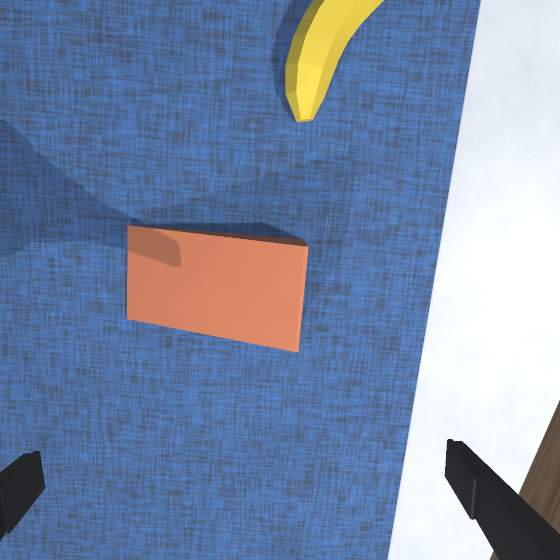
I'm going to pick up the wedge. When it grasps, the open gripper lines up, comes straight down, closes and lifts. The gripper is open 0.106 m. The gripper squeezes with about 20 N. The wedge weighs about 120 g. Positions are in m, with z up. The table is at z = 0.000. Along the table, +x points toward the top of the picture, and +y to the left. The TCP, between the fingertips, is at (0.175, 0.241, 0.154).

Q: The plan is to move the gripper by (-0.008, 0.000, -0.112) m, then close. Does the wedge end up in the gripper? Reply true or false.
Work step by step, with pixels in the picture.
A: Open fingertips: (162, 345) and (359, 339)
Their height above the table: 0.042 m
Way in: clear.
Between the pads: nothing. They close 0.004 m short of it.
Answer: false

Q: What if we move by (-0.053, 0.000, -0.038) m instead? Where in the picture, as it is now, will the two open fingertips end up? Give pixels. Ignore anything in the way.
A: (115, 527) and (393, 519)

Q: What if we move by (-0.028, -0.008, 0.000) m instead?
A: (84, 558) and (465, 547)

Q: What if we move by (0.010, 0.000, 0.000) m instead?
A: (38, 434) and (448, 422)

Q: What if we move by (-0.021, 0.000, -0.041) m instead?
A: (111, 445) and (395, 437)

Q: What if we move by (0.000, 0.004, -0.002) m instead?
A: (35, 463) and (428, 452)
